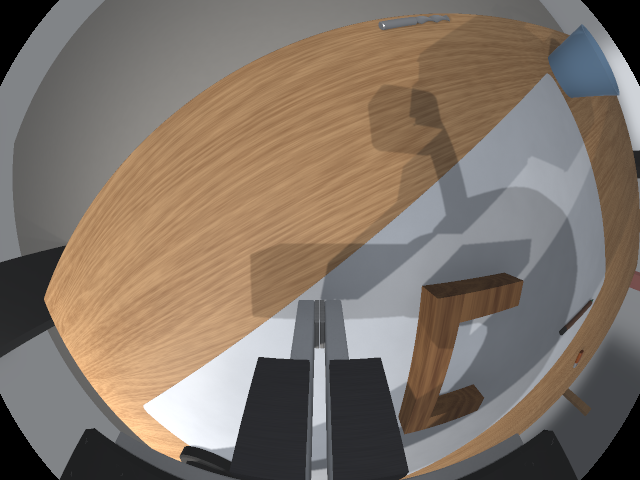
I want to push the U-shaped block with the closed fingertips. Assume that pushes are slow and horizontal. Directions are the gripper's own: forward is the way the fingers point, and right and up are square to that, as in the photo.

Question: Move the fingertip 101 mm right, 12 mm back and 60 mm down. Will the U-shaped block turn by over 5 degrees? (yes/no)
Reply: no

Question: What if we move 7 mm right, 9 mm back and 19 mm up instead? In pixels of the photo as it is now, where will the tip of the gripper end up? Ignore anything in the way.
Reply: (334, 294)
